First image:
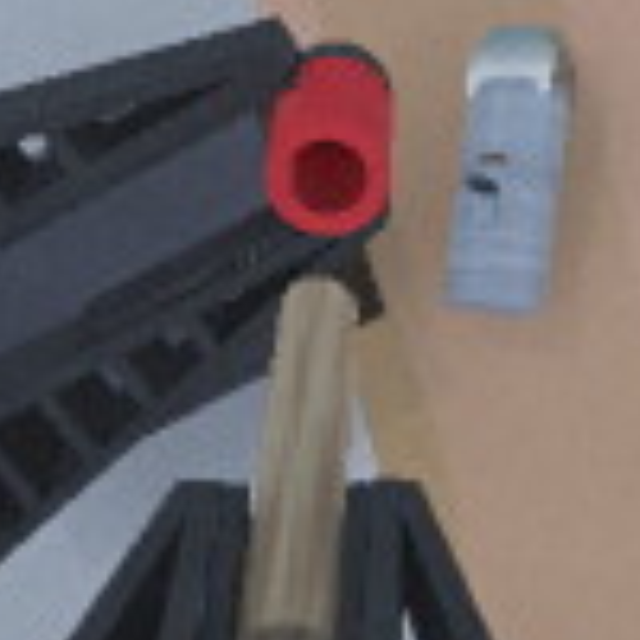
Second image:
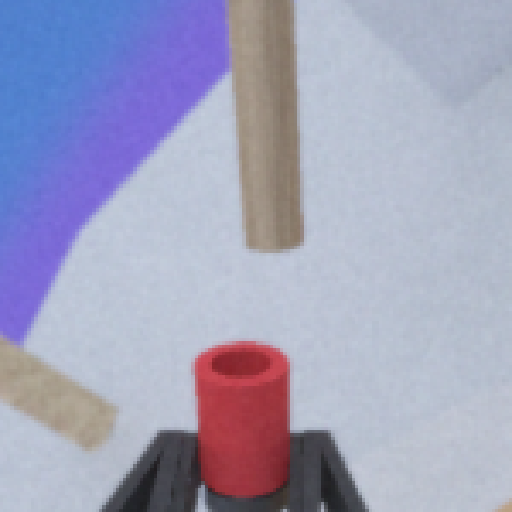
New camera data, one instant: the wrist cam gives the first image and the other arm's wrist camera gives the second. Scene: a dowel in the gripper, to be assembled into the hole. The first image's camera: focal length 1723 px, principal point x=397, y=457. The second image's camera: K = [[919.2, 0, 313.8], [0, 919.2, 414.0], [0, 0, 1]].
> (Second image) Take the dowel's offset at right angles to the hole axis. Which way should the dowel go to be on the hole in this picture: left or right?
left
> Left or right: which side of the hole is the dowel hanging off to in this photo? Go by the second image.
right
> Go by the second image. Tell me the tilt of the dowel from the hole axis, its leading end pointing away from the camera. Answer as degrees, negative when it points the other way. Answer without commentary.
-2
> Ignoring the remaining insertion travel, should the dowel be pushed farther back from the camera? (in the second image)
Yes.
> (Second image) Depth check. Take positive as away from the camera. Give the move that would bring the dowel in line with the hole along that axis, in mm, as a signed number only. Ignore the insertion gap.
+3.5
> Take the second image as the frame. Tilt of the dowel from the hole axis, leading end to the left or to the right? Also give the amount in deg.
2 deg right
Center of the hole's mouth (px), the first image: x=327, y=177
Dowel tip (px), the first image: x=318, y=312
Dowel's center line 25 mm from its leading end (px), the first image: x=307, y=439
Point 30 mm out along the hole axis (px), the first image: x=313, y=312
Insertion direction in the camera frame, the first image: [0.01, -0.55, 0.84]
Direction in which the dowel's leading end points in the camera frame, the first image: [0.00, -0.51, 0.86]
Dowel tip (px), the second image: x=274, y=242
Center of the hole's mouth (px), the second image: x=241, y=363
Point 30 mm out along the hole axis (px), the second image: x=231, y=146
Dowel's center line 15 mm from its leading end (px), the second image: x=267, y=120
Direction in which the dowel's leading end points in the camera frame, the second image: [0.03, 0.87, 0.49]
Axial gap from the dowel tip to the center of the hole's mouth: 18.9 mm
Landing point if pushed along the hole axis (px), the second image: x=277, y=374
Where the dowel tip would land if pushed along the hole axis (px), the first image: x=327, y=228
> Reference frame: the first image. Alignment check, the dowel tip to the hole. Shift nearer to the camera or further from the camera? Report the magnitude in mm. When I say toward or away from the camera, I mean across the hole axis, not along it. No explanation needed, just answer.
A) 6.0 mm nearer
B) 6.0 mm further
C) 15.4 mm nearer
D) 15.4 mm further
A
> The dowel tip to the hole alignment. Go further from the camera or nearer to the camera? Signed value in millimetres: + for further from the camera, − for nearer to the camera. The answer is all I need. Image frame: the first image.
-6.0
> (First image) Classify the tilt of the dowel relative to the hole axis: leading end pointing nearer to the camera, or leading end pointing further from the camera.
Further
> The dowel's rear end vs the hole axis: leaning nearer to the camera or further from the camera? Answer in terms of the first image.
Nearer
